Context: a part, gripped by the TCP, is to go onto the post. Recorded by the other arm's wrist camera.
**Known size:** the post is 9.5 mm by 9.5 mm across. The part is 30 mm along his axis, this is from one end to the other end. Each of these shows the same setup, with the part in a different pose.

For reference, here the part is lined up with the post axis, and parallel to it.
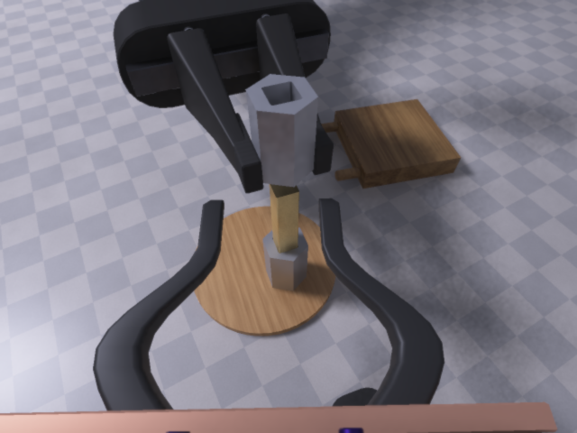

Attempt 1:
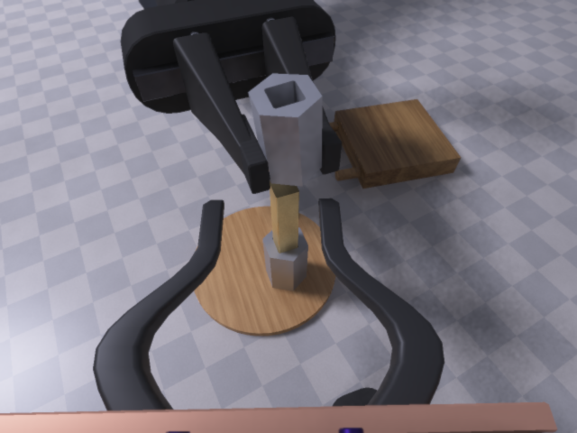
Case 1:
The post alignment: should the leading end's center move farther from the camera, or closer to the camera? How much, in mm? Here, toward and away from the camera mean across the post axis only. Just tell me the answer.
0.6 mm farther

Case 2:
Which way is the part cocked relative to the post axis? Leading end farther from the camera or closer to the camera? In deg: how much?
4 degrees farther

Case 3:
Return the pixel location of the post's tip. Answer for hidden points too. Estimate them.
(283, 186)

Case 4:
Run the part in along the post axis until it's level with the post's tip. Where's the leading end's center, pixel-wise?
(291, 187)

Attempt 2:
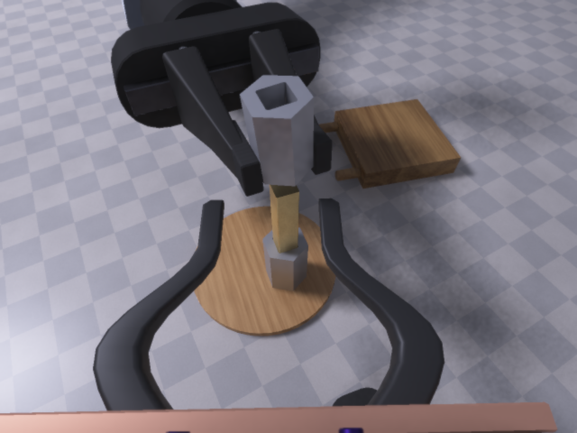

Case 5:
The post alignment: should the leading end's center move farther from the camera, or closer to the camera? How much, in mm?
0.1 mm closer

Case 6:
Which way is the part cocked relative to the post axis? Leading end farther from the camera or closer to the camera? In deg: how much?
4 degrees farther

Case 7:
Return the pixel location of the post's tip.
(283, 186)

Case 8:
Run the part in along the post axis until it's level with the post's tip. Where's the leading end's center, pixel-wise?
(283, 186)

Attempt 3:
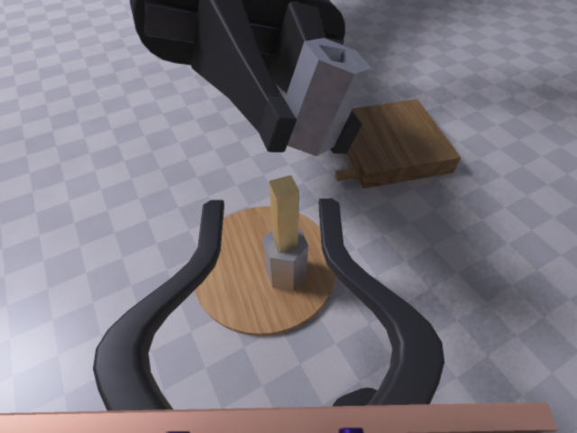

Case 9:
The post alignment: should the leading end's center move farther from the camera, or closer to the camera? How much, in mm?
6.8 mm closer

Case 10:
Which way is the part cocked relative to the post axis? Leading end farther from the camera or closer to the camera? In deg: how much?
7 degrees closer

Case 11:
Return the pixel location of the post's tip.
(283, 186)

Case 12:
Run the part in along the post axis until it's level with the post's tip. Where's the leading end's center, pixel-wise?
(303, 173)

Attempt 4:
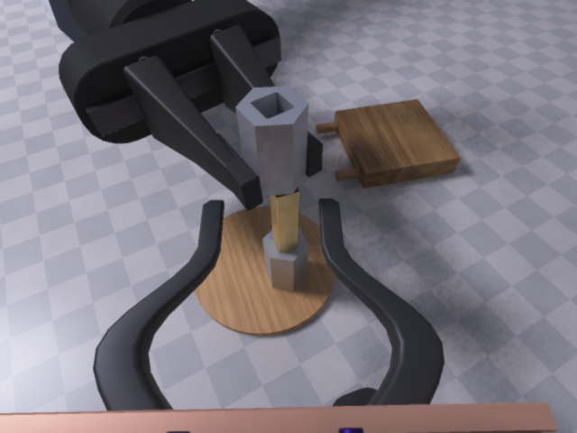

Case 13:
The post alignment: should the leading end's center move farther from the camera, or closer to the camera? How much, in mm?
2.0 mm farther

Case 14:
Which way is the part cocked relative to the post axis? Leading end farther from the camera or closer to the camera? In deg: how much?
0 degrees

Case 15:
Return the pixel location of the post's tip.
(283, 186)

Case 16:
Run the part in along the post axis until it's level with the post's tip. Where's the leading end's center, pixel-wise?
(276, 190)

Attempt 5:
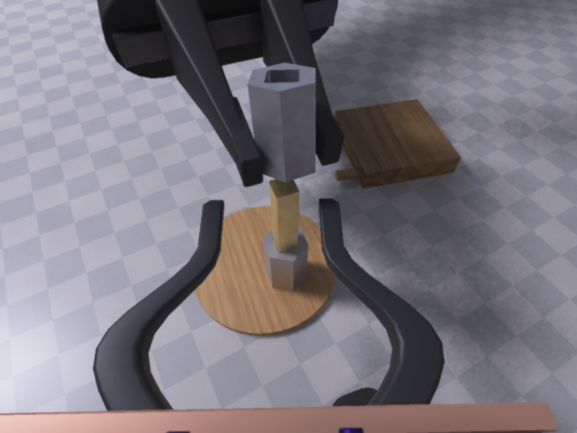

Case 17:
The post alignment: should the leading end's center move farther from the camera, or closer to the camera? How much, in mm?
4.3 mm farther

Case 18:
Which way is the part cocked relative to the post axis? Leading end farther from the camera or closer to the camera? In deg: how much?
11 degrees closer

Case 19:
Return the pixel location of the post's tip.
(283, 186)

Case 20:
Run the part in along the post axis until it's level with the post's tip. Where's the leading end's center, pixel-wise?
(288, 194)

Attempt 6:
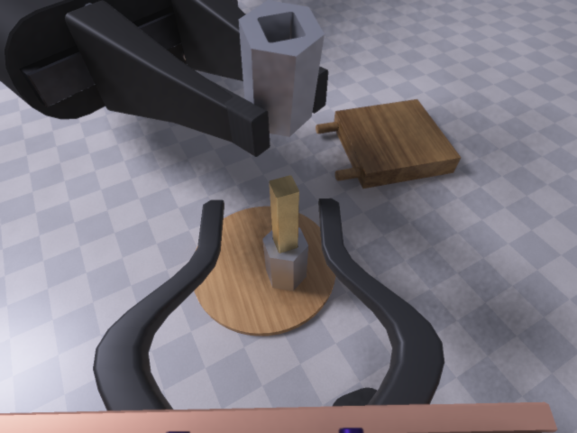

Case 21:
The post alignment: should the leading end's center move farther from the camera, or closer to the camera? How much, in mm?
3.9 mm closer

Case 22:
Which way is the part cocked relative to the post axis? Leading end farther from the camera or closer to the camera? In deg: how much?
11 degrees farther

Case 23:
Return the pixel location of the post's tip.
(283, 186)

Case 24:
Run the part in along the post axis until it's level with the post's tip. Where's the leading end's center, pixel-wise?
(280, 178)

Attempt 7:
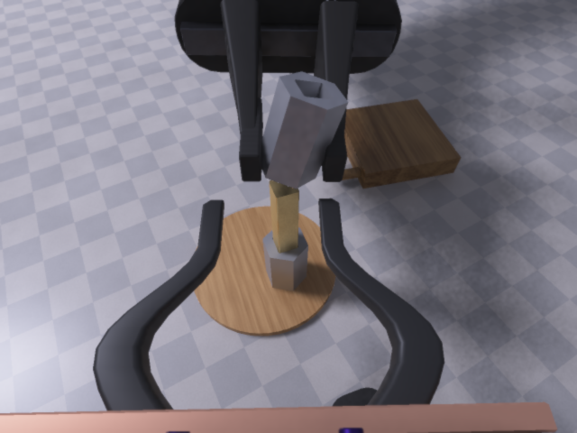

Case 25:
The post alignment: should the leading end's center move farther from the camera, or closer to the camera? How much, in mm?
3.1 mm farther

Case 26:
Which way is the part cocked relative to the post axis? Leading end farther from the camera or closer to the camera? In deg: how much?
7 degrees closer

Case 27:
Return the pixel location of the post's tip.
(283, 186)

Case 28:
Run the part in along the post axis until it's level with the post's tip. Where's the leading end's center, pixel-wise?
(286, 192)
